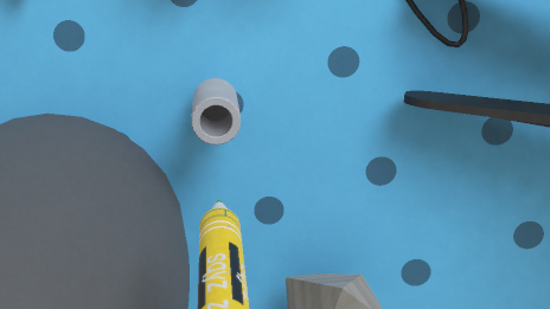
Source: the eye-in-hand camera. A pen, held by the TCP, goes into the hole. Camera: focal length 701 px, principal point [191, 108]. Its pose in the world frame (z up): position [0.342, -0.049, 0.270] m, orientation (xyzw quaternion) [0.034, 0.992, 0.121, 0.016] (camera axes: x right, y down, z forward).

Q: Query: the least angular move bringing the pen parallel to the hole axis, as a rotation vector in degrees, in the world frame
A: [0, 0, 0]
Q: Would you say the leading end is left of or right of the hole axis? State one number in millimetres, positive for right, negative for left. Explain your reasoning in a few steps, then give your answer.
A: Leading end at [218, 201], hole at [216, 121]
Gap along the axis ≈ 69.6 mm
Pushed straight in, it lands at [215, 128]
Its miss has a component of 0.5 px left
Scale that way ≈ 2.83 px/mm
Offset = 0.5 / 2.83 = 0.2 mm
Answer: -0.2
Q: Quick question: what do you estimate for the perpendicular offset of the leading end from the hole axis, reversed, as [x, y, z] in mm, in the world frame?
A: [-0.2, -2.7, 0.0]
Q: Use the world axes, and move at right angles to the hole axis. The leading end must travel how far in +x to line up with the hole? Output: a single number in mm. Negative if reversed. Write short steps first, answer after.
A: Move right ≈ 0.2 mm, along [-1.00, 0.02, 0.00]
Move away from the camera ≈ -2.7 mm, along [0.02, 1.00, 0.00]
x: 0.2 × -1.0 + -2.7 × 0.02 = -0.3 mm
Answer: -0.3
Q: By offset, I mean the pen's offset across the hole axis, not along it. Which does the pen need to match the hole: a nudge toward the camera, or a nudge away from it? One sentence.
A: It needs a nudge toward the camera.
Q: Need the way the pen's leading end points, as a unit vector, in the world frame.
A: [0.00, 0.00, -1.00]
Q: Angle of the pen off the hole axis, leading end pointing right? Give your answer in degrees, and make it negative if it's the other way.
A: 0
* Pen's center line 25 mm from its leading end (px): [220, 242]
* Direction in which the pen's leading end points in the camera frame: [0.02, -0.24, 0.97]
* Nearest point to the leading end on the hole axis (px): [219, 191]
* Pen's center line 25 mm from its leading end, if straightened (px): [220, 242]
